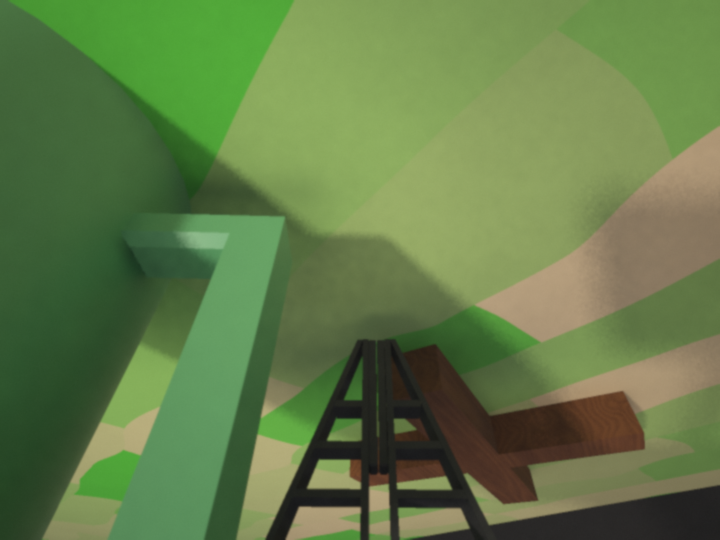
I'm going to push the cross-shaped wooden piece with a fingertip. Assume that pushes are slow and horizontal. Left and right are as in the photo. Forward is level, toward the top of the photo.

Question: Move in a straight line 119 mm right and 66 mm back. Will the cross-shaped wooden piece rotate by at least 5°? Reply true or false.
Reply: true

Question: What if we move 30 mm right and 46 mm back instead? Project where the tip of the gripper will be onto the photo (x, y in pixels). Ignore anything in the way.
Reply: (449, 411)
